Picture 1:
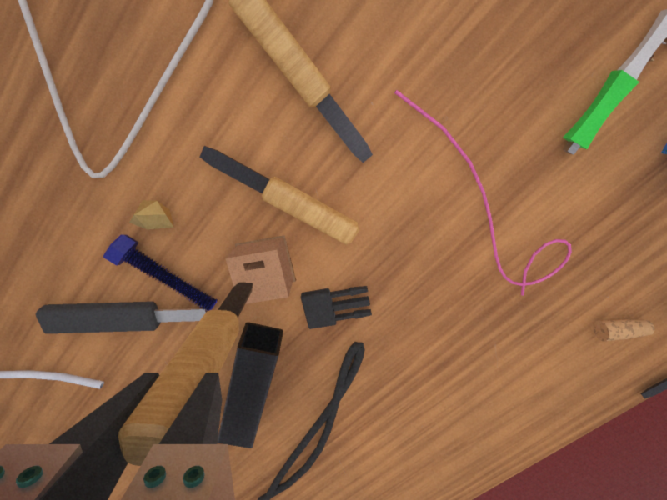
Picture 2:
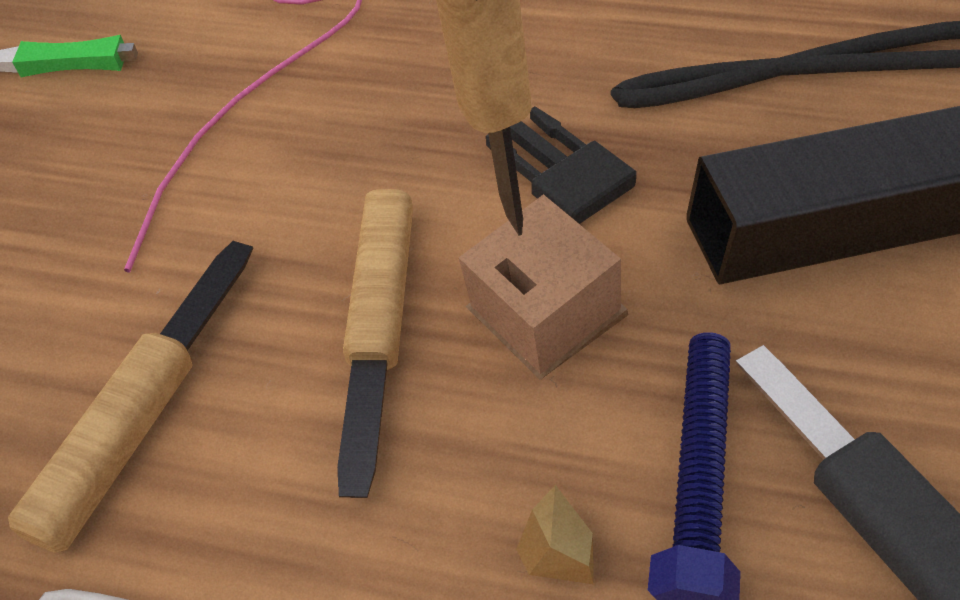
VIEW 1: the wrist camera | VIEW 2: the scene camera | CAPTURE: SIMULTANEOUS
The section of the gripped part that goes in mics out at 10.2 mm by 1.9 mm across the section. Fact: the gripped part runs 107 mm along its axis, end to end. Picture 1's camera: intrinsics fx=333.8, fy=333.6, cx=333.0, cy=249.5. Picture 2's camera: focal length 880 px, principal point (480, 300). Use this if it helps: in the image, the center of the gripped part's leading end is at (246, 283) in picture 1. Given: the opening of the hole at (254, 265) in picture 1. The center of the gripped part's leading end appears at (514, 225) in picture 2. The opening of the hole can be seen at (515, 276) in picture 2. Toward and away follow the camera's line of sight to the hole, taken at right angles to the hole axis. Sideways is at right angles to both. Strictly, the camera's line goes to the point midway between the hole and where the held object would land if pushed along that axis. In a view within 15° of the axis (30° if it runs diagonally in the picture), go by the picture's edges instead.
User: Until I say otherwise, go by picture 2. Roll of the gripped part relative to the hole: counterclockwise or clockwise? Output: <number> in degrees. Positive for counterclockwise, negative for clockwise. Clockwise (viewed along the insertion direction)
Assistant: -14
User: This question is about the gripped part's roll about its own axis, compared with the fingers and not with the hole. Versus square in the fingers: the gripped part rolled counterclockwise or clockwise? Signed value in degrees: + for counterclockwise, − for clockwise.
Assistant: -4
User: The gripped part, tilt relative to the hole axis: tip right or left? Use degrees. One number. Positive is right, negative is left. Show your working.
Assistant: Tip at (514, 225)
50 mm back along its center line: (491, 84)
If it were straight, that would be at (491, 84)
The difference has a component of 0.3 px right
At about 4.66 px/mm, that's 0.3 / 4.66 = 0.1 mm
Its back end leans asin(0.1 / 50) = 0° that way
So: 0
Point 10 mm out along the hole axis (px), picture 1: (250, 271)
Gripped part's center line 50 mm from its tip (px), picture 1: (216, 331)
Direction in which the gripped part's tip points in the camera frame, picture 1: [0.00, -0.32, 0.95]
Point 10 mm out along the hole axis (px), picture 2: (511, 255)
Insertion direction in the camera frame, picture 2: [0.13, 0.53, 0.83]
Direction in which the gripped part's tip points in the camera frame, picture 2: [0.13, 0.53, 0.84]
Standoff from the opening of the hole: 21.6 mm
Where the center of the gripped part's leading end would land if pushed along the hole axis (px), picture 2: (521, 271)
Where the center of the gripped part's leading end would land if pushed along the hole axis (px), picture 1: (254, 268)
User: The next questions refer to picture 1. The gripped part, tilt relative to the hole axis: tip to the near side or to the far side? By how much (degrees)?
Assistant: 0°
